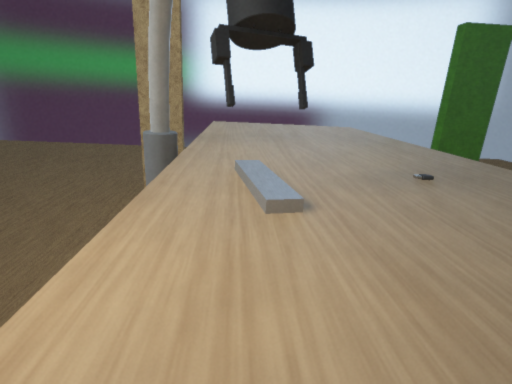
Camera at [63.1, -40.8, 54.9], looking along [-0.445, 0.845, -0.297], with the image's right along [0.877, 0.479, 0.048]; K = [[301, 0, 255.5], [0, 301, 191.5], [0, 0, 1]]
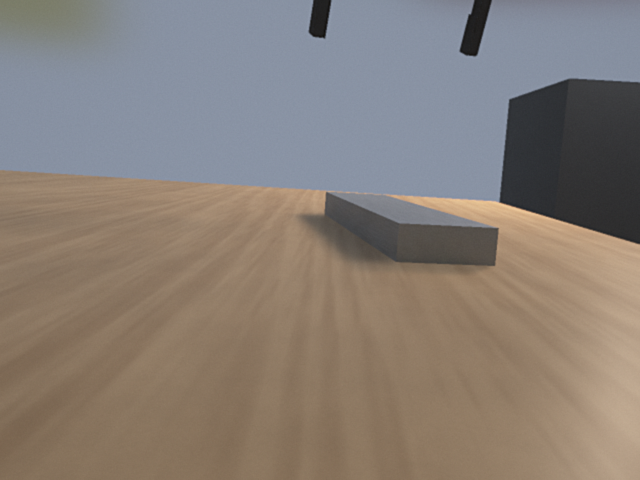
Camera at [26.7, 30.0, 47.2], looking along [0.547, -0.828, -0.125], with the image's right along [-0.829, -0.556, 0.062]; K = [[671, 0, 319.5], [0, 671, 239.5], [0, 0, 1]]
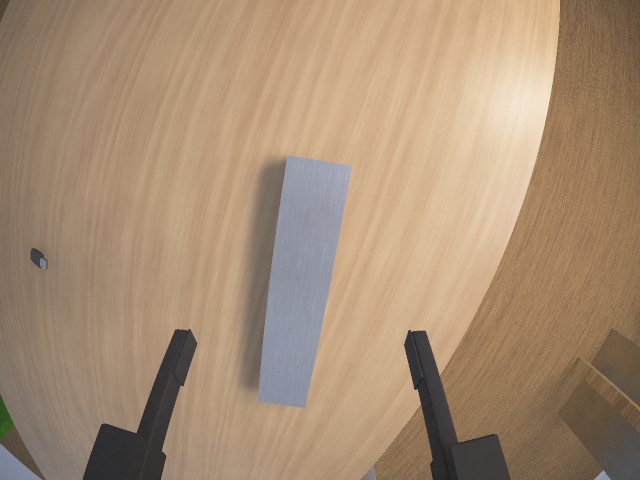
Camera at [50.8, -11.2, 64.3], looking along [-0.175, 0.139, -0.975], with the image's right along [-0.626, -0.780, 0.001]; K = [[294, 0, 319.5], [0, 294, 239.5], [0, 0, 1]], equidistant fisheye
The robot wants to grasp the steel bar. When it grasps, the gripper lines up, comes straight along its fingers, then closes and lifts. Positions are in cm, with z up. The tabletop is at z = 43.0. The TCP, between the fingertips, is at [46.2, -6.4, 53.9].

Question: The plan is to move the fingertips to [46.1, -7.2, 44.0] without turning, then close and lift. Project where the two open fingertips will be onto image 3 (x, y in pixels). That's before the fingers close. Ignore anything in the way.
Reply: [254, 261] and [379, 259]

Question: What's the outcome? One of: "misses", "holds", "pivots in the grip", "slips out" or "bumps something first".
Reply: pivots in the grip
